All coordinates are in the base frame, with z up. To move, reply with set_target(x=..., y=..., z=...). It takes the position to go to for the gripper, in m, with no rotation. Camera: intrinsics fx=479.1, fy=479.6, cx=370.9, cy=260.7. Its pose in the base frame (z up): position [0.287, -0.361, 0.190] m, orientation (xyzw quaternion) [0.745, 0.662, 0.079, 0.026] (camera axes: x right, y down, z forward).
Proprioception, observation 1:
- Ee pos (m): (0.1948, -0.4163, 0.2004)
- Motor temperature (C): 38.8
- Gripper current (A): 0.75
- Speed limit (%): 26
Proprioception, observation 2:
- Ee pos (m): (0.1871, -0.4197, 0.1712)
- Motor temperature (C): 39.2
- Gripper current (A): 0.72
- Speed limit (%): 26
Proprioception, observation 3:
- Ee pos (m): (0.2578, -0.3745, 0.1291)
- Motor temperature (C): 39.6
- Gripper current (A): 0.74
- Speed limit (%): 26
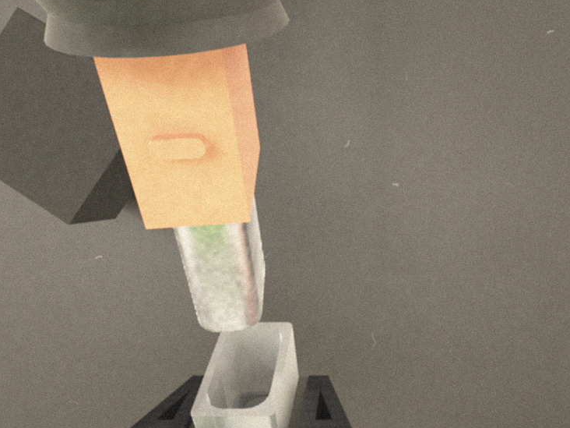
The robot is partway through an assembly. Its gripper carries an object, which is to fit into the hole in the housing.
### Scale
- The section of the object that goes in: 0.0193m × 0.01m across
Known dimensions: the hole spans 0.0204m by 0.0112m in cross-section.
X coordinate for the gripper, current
0.2578 m
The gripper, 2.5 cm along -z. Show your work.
Now at (0.2578, -0.3745, 0.1291)
Move by (0.0000, 0.0000, -0.0250)
x: 0.2578 + 0.0000 = 0.2578
y: -0.3745 + 0.0000 = -0.3745
z: 0.1291 - 0.0250 = 0.1041
Answer: set_target(x=0.2578, y=-0.3745, z=0.1041)
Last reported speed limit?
26%
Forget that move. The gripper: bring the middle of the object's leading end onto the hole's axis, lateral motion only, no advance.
set_target(x=0.2587, y=-0.3745, z=0.1310)
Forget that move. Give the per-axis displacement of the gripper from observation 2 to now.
(0.0707, 0.0452, -0.0421)
